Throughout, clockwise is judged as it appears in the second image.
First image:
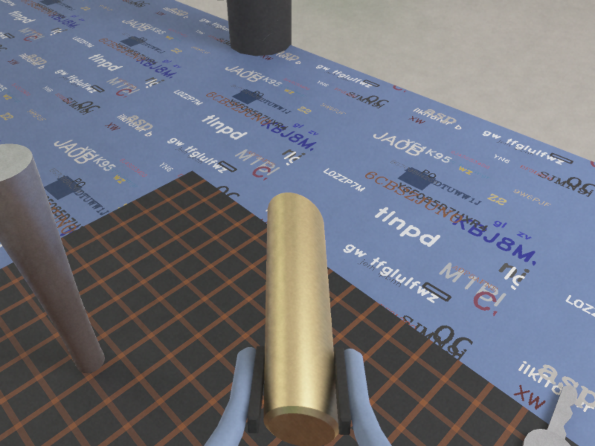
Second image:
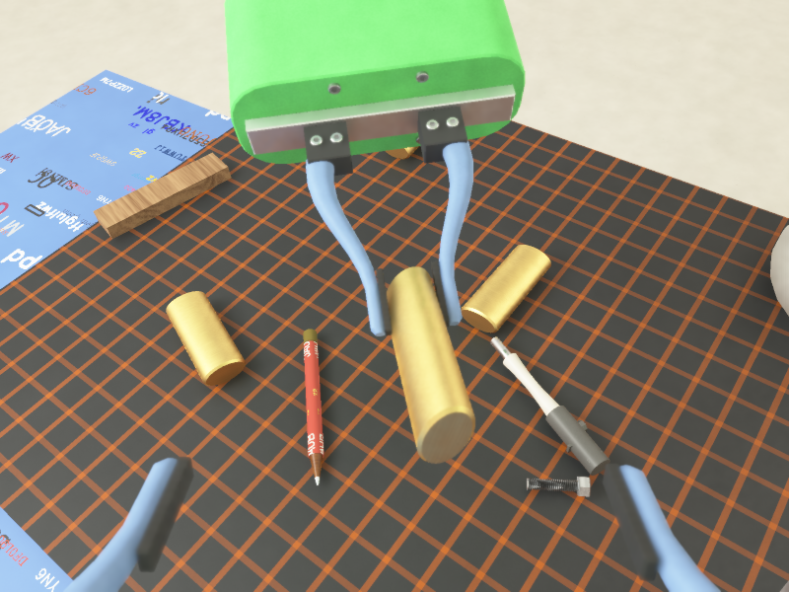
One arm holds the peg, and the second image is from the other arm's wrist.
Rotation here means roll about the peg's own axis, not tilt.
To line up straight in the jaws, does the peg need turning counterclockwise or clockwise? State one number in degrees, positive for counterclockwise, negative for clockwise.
20
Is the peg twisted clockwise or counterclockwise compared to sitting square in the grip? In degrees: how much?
clockwise, 20°
